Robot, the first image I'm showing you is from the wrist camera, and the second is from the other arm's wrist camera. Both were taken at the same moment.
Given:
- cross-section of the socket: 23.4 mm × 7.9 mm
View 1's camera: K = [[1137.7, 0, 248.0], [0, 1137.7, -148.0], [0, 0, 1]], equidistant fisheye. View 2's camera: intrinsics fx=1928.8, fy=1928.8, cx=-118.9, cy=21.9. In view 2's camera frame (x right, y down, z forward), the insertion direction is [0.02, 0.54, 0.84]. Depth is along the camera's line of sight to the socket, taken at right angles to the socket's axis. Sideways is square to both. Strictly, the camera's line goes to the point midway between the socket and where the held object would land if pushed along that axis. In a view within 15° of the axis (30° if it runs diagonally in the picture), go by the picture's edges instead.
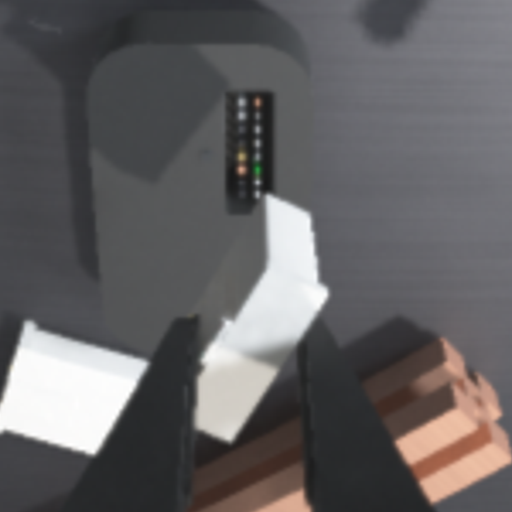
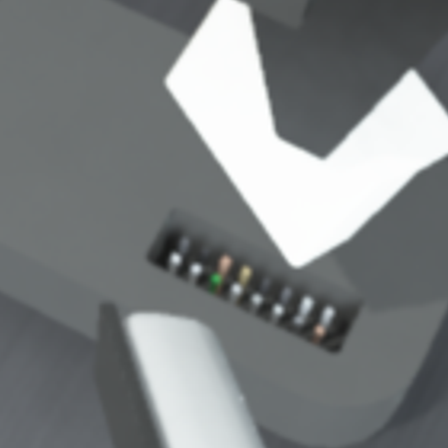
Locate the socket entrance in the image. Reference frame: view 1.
x=249, y=155
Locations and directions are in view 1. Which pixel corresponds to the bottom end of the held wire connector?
x=248, y=267
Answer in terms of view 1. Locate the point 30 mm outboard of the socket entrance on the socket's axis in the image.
x=249, y=269
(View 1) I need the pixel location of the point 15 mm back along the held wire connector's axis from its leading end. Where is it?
x=248, y=318
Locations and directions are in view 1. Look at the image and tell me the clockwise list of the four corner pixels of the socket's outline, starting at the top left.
x=223, y=90, x=275, y=90, x=273, y=215, x=225, y=215
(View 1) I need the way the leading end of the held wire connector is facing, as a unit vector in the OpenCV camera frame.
[0.00, -0.10, 1.00]
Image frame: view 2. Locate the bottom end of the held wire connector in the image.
x=256, y=156
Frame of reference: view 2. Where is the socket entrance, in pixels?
x=253, y=279
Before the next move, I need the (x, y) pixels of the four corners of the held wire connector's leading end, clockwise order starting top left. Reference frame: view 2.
x=163, y=80, x=221, y=50, x=352, y=234, x=294, y=268
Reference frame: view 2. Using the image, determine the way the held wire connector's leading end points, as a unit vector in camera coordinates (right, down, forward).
[-0.15, 0.45, 0.88]
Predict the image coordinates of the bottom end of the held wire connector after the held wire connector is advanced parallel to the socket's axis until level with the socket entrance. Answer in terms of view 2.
x=223, y=262
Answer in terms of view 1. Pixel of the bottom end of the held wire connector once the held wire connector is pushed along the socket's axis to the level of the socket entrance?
x=248, y=174
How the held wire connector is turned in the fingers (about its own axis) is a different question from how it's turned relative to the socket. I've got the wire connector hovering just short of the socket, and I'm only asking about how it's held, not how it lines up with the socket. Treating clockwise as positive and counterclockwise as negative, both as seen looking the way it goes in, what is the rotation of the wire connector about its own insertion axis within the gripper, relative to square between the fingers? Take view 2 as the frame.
28°
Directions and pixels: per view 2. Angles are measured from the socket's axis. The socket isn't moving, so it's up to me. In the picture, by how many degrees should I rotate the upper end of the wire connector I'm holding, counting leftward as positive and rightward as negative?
11°
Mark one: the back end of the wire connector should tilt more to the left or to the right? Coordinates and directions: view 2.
left
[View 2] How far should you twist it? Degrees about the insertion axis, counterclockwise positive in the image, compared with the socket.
+28
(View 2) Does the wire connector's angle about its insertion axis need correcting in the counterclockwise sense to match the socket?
Yes.
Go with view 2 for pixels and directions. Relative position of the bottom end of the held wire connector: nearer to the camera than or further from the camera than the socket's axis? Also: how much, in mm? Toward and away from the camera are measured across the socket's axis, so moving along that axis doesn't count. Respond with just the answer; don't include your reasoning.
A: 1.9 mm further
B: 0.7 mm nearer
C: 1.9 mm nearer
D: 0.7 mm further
D
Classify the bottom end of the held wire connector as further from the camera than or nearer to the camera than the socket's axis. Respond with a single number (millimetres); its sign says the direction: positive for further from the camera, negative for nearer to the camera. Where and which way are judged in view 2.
+0.7
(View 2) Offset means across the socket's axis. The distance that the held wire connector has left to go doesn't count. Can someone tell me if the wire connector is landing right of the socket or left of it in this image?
It's landing left of it.
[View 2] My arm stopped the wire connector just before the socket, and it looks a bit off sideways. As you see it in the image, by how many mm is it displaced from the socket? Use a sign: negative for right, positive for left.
+3.7 mm
